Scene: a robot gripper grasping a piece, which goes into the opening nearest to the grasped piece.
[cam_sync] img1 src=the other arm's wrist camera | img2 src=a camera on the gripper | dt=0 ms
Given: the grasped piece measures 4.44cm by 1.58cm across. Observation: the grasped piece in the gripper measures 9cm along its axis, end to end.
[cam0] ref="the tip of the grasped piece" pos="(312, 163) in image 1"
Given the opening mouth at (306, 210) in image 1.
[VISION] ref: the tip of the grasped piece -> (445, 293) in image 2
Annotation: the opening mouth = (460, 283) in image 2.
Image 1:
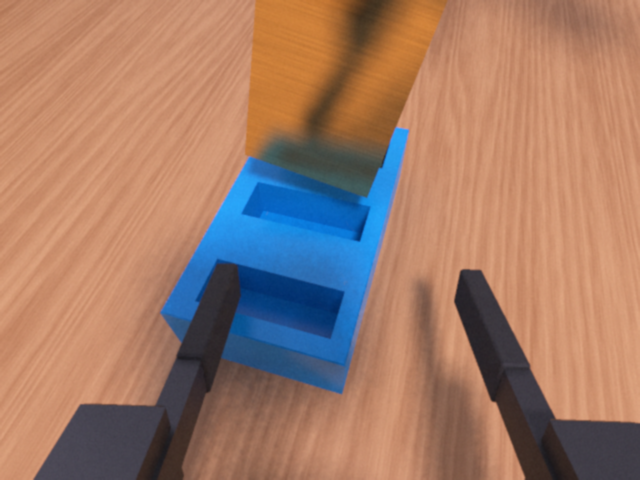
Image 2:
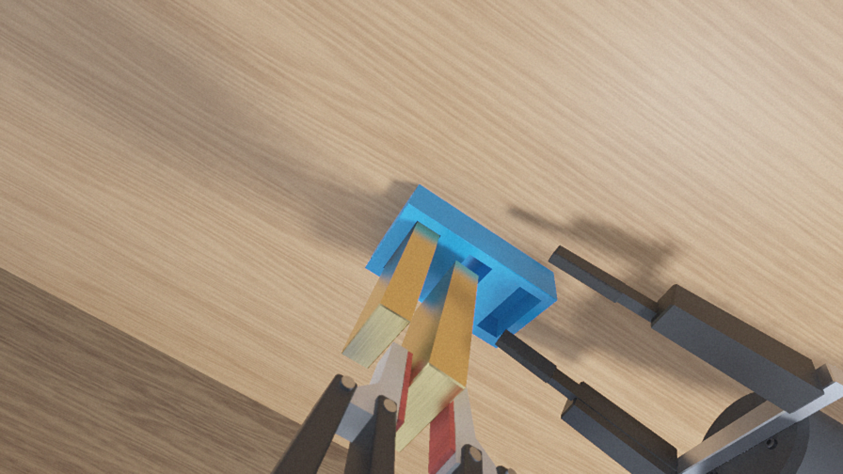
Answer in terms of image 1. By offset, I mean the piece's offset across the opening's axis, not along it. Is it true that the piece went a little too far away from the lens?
Yes

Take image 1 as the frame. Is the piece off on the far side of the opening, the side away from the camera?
Yes

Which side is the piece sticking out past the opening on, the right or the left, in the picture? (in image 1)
right

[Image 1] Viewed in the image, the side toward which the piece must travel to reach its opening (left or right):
Left

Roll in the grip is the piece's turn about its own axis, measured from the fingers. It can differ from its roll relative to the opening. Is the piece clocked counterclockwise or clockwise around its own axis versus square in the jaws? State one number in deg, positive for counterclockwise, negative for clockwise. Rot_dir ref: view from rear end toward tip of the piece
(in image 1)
0

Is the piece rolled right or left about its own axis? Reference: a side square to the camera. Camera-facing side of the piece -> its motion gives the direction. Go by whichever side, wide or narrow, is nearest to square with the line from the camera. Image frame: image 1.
Left

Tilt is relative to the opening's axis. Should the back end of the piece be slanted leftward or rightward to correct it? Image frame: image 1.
It should be slanted leftward.

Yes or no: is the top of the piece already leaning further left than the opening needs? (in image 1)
no

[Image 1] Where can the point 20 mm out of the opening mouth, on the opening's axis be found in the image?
(303, 172)

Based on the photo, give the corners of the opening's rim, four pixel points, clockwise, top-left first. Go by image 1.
(257, 181), (370, 206), (360, 242), (240, 214)

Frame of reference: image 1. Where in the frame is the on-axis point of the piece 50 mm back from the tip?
(345, 21)

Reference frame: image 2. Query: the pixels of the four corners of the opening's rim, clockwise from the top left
(469, 254), (492, 269), (451, 310), (430, 297)

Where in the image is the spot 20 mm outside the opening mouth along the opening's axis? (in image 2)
(455, 304)

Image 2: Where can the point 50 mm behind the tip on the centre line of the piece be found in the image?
(431, 345)

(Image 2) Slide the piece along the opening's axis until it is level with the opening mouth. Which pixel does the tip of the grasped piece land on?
(449, 276)

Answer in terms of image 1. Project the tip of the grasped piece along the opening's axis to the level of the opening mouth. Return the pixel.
(313, 194)
